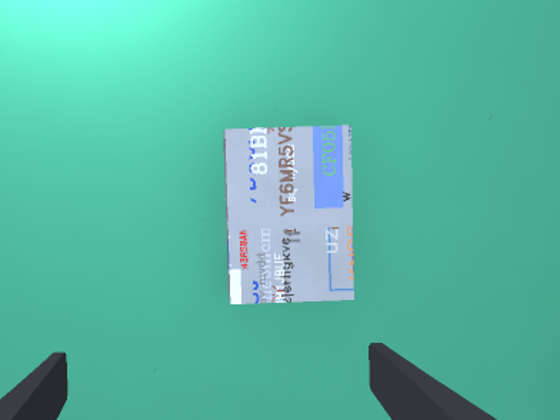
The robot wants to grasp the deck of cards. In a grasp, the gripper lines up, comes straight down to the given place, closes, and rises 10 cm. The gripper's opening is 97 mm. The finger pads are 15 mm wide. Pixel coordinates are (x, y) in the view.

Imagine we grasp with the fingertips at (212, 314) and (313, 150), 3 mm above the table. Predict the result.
A finger hits the deck of cards on the way in.
